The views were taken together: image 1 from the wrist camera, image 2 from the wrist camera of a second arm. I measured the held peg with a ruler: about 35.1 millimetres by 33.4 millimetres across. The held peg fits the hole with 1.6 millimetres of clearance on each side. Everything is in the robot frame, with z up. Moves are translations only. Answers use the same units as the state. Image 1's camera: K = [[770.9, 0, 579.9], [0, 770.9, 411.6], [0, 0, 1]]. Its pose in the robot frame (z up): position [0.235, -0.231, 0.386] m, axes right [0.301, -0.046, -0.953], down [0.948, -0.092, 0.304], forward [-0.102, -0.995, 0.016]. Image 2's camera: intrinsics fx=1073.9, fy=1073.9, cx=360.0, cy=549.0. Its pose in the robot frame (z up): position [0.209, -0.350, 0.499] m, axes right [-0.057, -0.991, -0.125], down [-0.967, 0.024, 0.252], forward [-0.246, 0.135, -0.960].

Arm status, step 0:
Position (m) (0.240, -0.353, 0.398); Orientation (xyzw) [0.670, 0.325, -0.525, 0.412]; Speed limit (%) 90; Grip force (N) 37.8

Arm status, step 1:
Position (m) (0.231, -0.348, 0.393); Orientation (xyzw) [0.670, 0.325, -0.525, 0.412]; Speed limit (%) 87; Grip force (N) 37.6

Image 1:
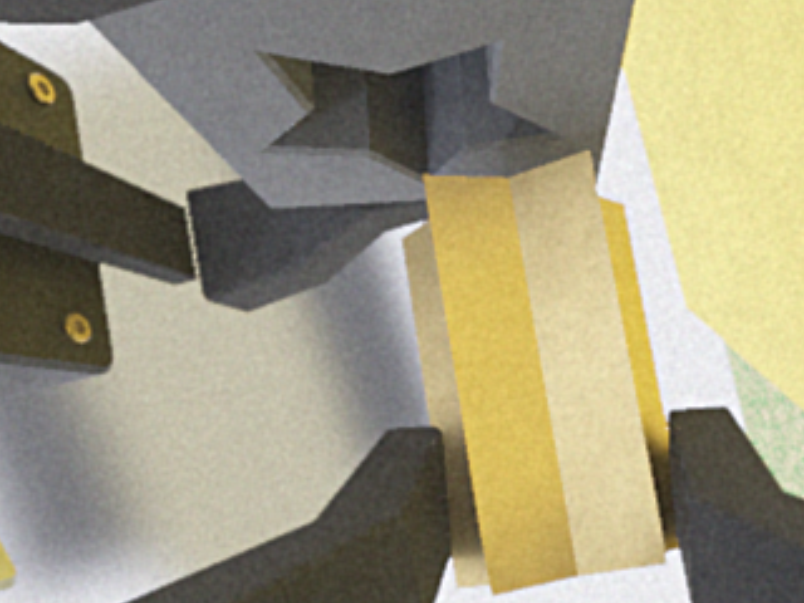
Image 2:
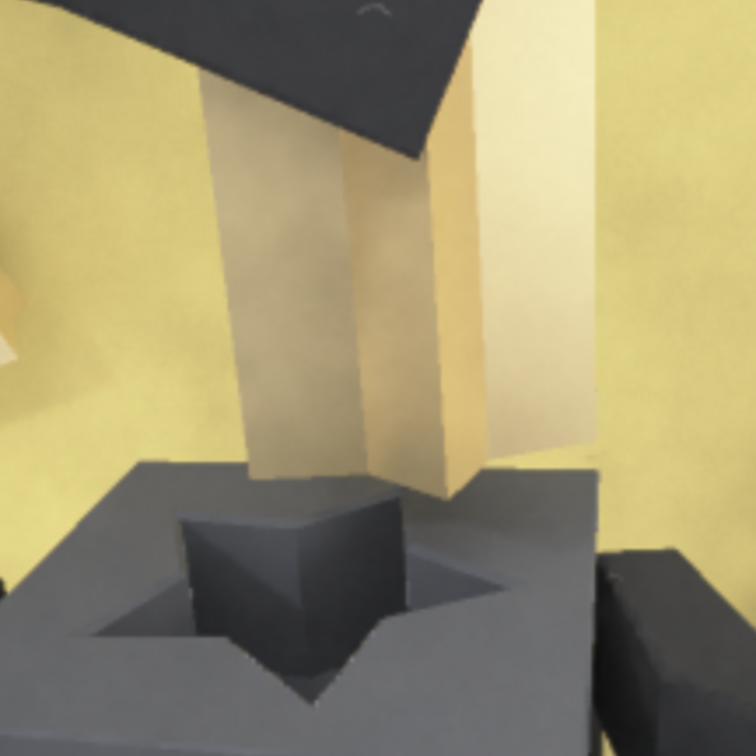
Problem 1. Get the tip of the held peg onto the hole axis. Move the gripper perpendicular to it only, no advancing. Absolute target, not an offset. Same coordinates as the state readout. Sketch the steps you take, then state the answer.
Now at (0.231, -0.348, 0.393)
Move by (-0.003, 0.011, 0.012)
x: 0.231 - 0.003 = 0.228
y: -0.348 + 0.011 = -0.337
z: 0.393 + 0.012 = 0.405
Final answer: (0.228, -0.337, 0.405)

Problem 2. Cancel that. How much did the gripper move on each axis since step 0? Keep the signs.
(-0.009, 0.005, -0.005)
